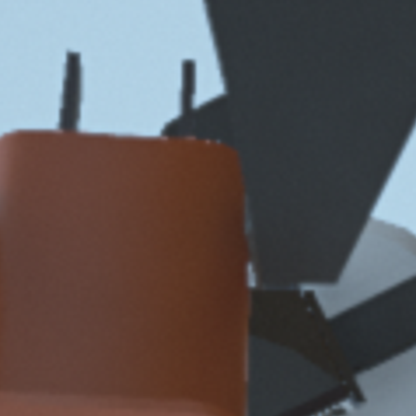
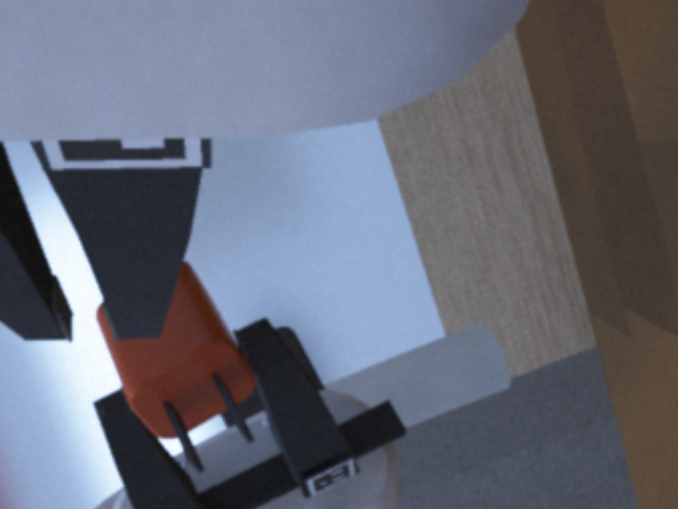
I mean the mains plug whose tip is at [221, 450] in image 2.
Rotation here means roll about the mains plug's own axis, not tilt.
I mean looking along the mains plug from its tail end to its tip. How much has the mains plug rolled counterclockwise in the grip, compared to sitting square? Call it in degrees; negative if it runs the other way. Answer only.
-7
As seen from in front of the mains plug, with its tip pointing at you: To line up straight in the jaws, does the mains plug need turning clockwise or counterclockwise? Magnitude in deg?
7° clockwise
